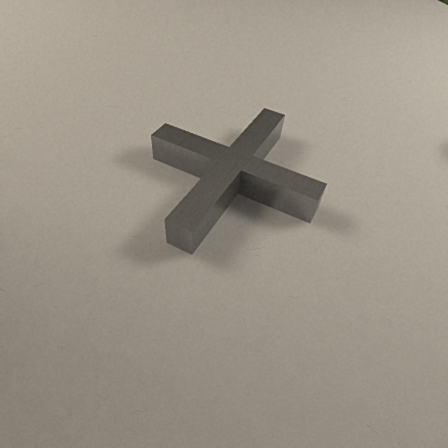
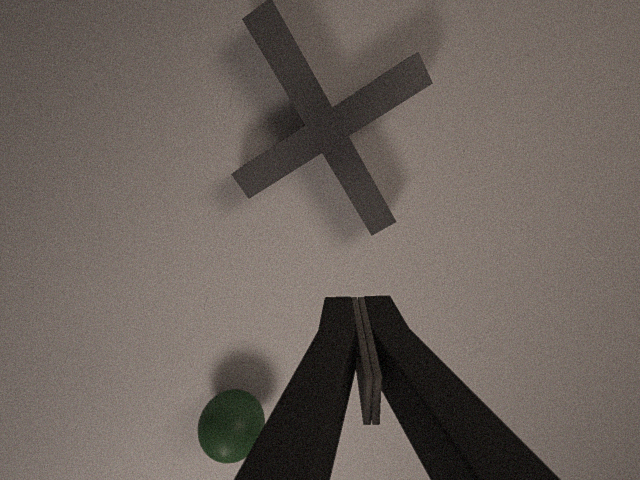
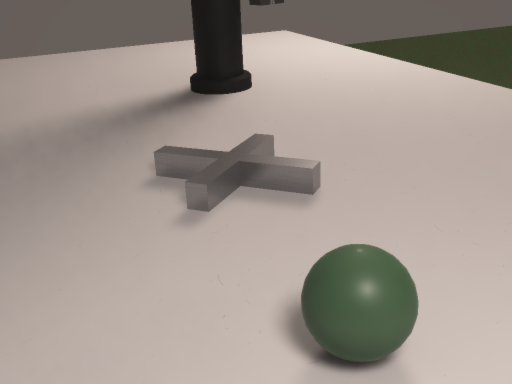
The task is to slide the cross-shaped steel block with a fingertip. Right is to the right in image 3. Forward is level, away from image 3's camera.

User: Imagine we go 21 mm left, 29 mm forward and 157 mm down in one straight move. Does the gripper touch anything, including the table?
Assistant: Yes
